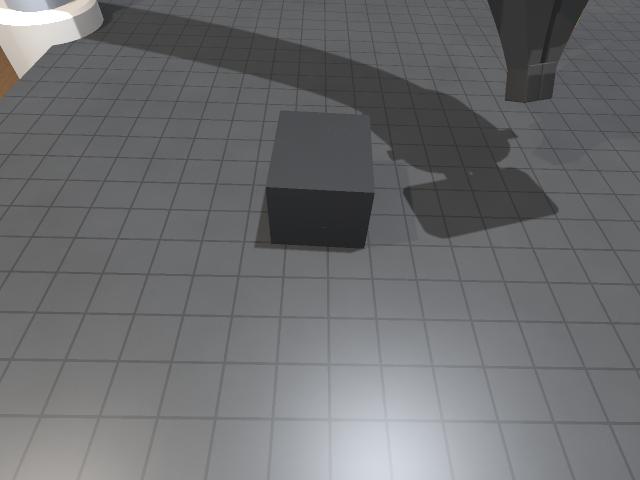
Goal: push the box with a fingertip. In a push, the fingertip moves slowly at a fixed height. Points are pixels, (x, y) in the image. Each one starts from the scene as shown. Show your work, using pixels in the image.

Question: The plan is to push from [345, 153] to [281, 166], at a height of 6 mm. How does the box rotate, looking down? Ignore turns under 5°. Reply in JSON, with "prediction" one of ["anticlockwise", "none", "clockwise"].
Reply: Center of mass: [321, 178]
Looking along the push, its line passes 32 mm right of the center of mass.
Pushing on the right turns it counterclockwise.
Answer: {"prediction": "anticlockwise"}

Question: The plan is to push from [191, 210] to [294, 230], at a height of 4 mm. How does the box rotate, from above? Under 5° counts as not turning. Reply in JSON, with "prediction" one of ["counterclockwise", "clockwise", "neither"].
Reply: Center of mass: [321, 178]
Looking along the push, its line passes 26 mm right of the center of mass.
Pushing on the right turns it counterclockwise.
Answer: {"prediction": "counterclockwise"}

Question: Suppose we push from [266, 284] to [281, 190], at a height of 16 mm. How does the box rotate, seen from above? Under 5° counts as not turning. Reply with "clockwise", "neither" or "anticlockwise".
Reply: Center of mass: [321, 178]
Looking along the push, its line passes 21 mm left of the center of mass.
Pushing on the left turns it clockwise.
Answer: clockwise

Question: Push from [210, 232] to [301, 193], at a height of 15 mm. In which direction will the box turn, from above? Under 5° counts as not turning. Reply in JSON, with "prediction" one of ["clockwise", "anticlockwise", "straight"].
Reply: Center of mass: [321, 178]
The line of the push goes through the center of mass.
The fingertip meets that side 36° from head-on, so it slides along it, and the force ends up right of the center of mass.
That turns it counterclockwise.
Answer: {"prediction": "anticlockwise"}

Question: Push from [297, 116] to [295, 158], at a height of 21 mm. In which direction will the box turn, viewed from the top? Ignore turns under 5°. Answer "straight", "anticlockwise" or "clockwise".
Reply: Center of mass: [321, 178]
Looking along the push, its line passes 14 mm right of the center of mass.
Pushing on the right turns it counterclockwise.
Answer: anticlockwise
